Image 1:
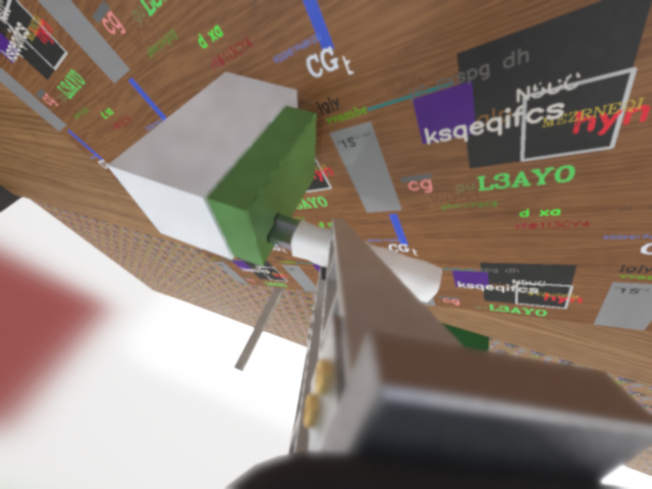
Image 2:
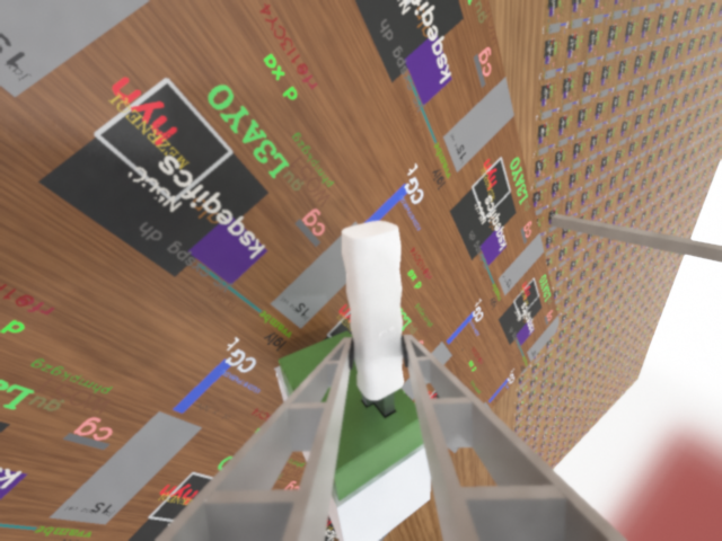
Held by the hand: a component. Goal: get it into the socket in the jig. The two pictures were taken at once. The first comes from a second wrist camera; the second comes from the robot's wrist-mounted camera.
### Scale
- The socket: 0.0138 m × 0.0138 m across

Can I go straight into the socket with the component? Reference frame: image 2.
Yes. It's lined up and straight, so slide it straight in.
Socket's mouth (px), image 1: (273, 229)
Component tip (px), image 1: (274, 230)
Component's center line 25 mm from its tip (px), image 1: (318, 245)
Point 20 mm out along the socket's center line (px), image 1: (308, 241)
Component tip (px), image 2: (381, 403)
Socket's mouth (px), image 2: (381, 403)
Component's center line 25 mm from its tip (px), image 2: (378, 362)
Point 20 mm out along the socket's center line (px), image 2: (379, 371)
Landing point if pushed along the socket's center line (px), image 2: (381, 404)
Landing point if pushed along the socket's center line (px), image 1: (273, 229)
